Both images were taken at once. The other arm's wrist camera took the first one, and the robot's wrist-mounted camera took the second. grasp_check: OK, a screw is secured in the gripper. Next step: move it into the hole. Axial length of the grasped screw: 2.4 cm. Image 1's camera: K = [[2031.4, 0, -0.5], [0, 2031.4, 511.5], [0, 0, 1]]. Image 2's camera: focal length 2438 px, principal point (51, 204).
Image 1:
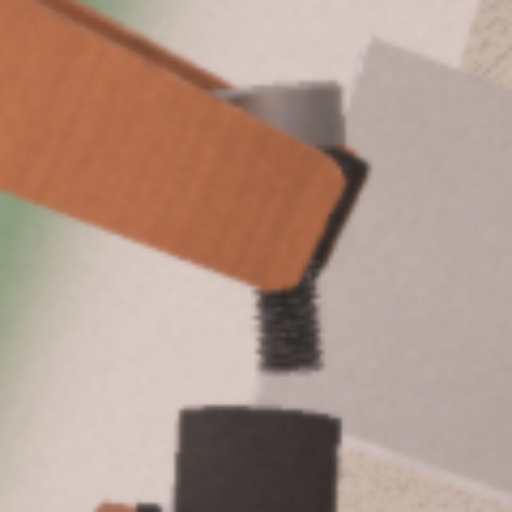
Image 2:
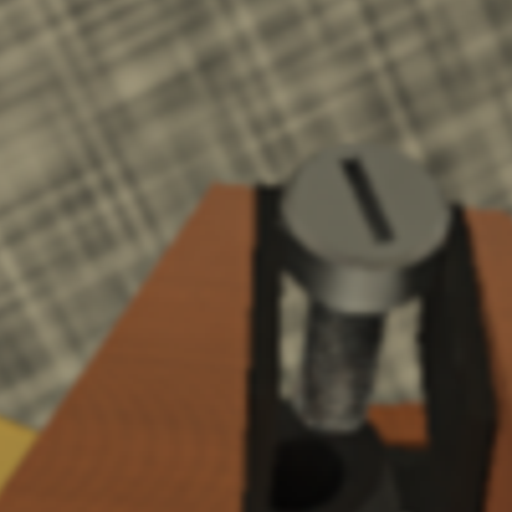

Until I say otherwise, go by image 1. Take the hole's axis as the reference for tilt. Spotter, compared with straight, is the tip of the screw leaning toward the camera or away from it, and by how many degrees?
Away from the camera, 14°
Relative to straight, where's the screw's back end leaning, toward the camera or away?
It's leaning toward the camera.
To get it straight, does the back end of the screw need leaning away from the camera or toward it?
Away from the camera
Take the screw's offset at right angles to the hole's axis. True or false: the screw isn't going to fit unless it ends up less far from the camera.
False
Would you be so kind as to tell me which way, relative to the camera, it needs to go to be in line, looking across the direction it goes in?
Away from the camera
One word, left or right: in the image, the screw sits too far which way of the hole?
right
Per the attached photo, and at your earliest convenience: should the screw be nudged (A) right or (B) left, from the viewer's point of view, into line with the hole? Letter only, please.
B
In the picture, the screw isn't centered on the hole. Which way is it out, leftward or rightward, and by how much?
Rightward, 2 mm
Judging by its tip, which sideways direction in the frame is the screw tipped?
Right
